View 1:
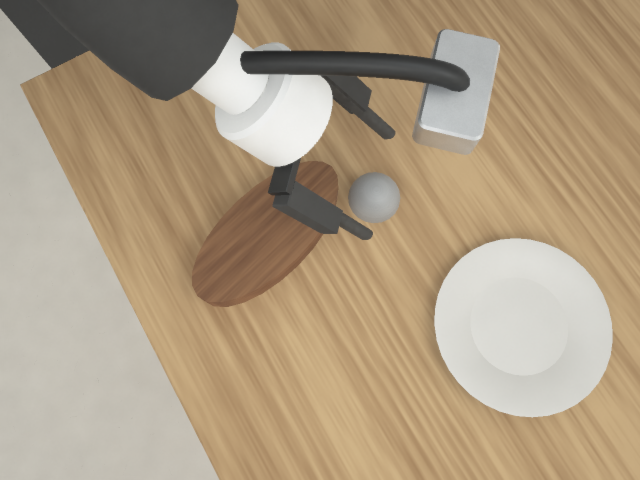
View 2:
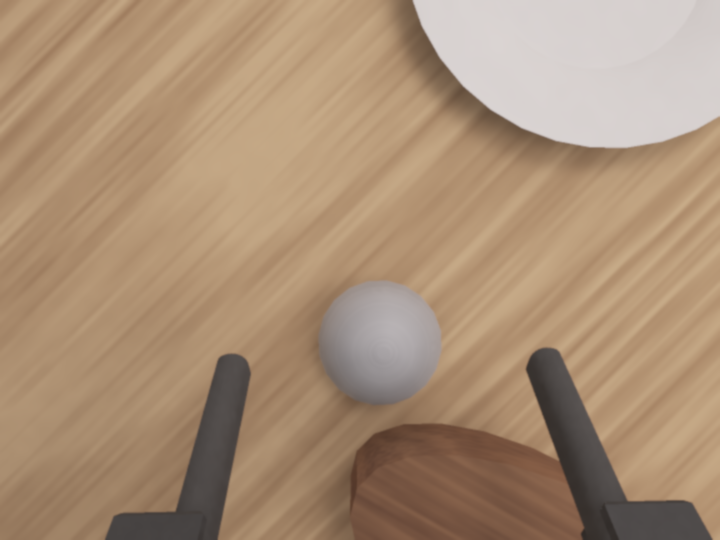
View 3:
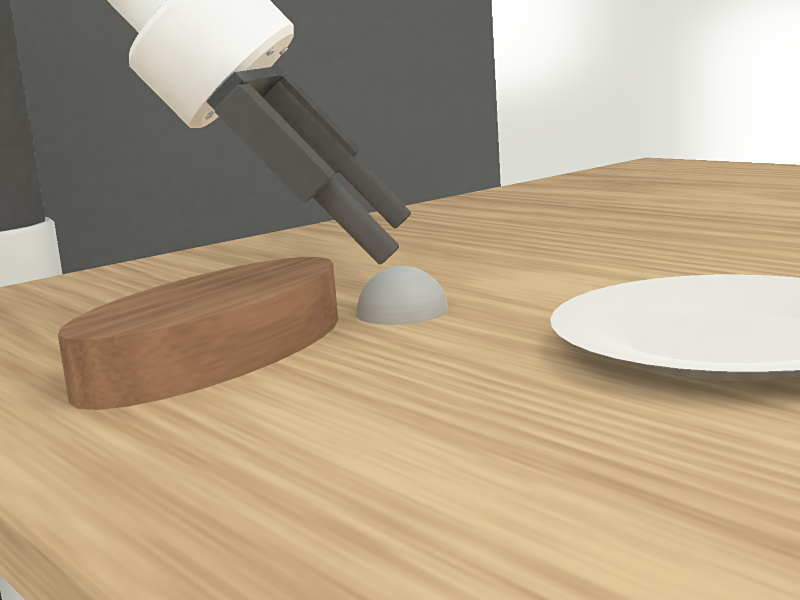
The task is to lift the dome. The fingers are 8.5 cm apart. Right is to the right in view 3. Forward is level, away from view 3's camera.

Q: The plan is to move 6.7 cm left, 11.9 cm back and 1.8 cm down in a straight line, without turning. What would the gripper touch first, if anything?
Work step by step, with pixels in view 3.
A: Path of the gripper's tip: (397, 237) to (236, 346)
Height above the table: 4.0 cm to 2.2 cm
After 6.3 cm, a finger hits the oval block at (332, 264).
Answer: The oval block
